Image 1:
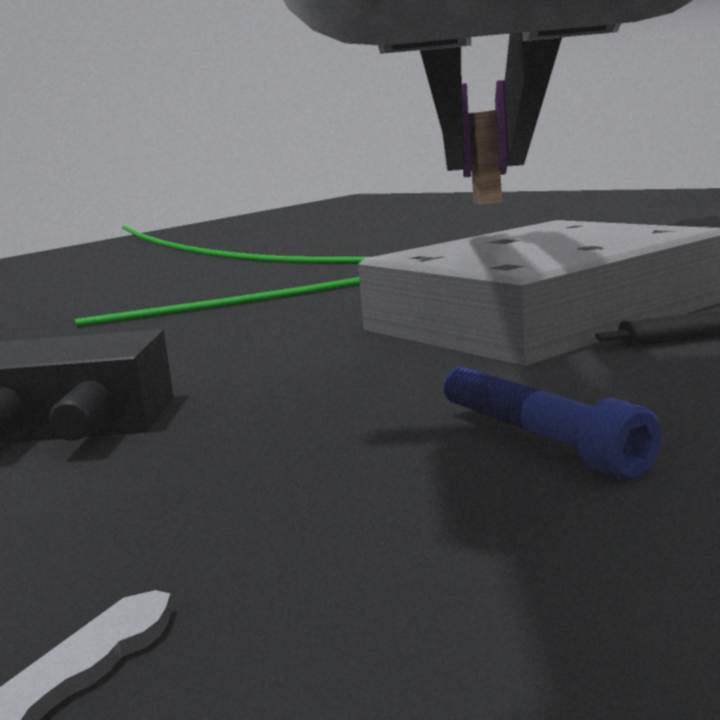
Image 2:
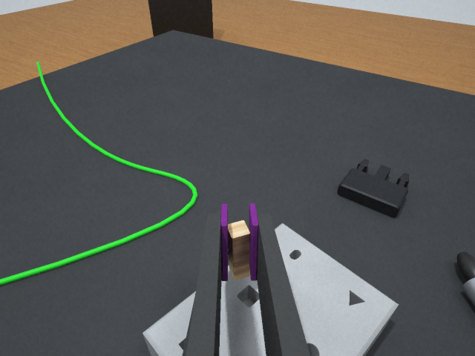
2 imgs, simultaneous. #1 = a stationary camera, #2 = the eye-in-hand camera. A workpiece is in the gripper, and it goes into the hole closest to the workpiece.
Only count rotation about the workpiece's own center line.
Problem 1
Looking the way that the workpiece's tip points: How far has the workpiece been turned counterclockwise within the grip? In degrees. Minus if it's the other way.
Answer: 17.3
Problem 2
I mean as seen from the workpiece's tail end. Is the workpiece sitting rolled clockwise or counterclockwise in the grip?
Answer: Counterclockwise
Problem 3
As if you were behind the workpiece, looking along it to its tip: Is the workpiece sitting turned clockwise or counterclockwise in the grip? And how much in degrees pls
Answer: 17.3° counterclockwise
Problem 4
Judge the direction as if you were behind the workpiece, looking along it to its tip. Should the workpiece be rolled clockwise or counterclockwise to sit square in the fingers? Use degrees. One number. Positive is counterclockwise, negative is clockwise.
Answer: -17.3
